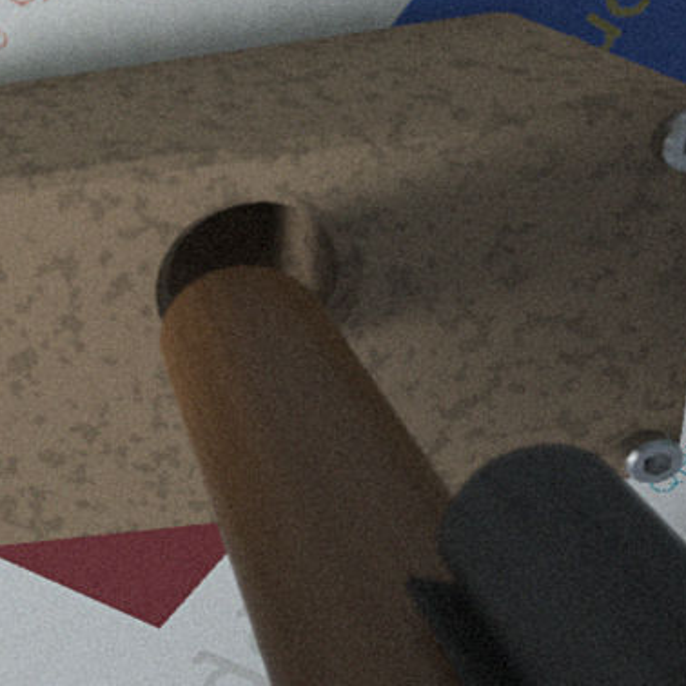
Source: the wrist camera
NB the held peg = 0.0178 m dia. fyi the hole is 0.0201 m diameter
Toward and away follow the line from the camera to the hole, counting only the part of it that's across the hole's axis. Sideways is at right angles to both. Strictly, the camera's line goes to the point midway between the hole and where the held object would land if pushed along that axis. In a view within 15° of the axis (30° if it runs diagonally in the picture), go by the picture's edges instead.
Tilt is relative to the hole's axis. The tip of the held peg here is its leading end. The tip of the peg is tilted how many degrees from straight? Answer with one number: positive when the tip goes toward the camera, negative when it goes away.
-3°
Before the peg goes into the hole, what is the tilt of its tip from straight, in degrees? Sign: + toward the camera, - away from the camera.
-3°
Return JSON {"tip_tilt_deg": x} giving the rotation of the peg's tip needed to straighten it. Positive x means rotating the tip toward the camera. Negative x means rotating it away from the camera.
{"tip_tilt_deg": 3}
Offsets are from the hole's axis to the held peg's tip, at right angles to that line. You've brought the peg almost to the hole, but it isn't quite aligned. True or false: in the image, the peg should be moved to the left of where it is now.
False
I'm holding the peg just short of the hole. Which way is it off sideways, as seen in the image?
Left.
